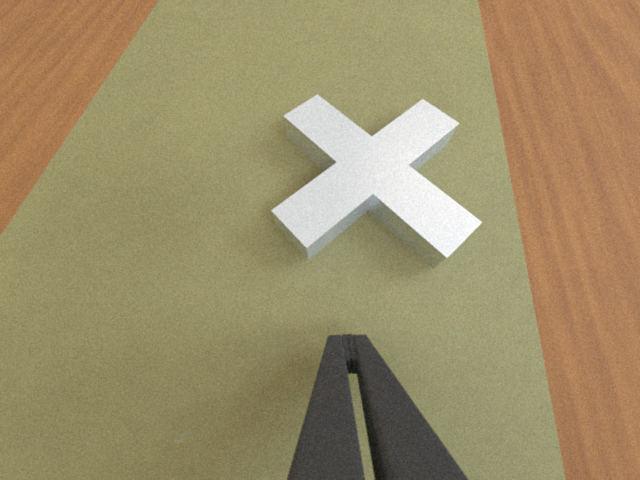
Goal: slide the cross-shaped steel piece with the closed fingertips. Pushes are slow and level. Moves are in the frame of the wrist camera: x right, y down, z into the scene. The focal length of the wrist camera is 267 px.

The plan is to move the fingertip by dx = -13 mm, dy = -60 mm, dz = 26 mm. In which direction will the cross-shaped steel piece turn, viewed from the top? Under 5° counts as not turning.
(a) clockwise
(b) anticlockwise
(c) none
a

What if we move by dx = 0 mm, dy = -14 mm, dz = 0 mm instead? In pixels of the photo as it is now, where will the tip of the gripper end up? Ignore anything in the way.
(346, 305)

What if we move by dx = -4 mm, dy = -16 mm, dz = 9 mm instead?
(334, 295)

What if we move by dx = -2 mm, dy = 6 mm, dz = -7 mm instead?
(343, 362)
